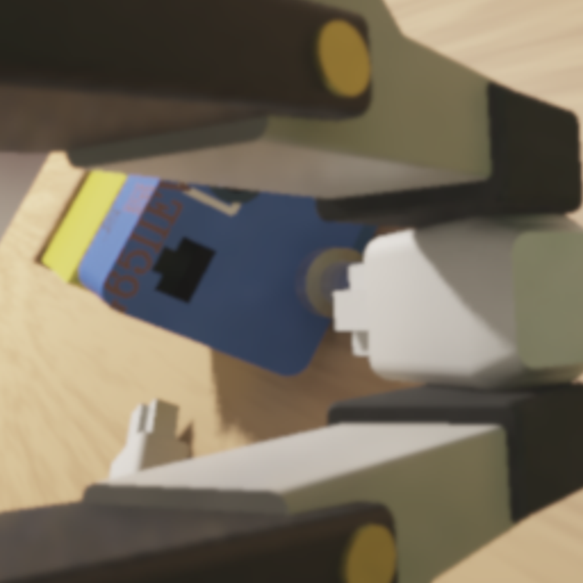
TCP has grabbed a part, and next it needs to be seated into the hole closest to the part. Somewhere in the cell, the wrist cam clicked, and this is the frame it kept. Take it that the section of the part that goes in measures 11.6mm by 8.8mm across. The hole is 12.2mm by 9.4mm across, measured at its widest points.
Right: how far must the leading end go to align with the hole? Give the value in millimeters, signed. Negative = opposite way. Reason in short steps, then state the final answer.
Leading end at [375, 309], hole at [186, 270]
Gap along the axis ≈ 85.3 mm
Pushed straight in, it lands at [213, 249]
Its miss has a component of 29.4 px right
Scale that way ≈ 5.25 px/mm
Offset = 29.4 / 5.25 = 5.6 mm
Answer: -5.6

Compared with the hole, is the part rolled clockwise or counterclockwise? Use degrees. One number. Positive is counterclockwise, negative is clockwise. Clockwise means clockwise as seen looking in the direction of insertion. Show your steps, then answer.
Across its leading end, its midline runs from [373, 265] to [377, 352]
Matched to the hole, that would run from [392, 269] to [358, 349]
So it's rolled about 27° counterclockwise
Answer: 27

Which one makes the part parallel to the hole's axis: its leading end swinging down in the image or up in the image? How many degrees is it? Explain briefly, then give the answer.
Leading end at [375, 309]
30 mm back along its center line: [478, 303]
If it were straight, that would be at [484, 349]
The difference has a component of 46.2 px up in the image
At about 9.11 px/mm, that's 46.2 / 9.11 = 5.1 mm
Its rear end leans asin(5.1 / 30) = 10° that way, so its leading end points down in the image
Answer: 10° up

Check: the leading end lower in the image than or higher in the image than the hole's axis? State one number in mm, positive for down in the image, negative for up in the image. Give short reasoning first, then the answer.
Leading end at [375, 309], hole at [186, 270]
Gap along the axis ≈ 85.3 mm
Pushed straight in, it lands at [213, 249]
Its miss has a component of 19.0 px up in the image
Scale that way ≈ 4.82 px/mm
Offset = 19.0 / 4.82 = 3.9 mm
Answer: -3.9
